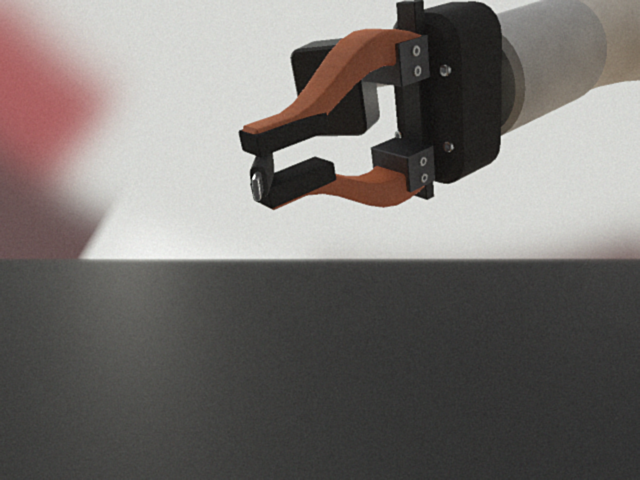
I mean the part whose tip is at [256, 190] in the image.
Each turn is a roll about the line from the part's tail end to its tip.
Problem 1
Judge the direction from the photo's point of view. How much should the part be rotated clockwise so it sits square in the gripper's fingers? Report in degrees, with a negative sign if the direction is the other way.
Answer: -4.7
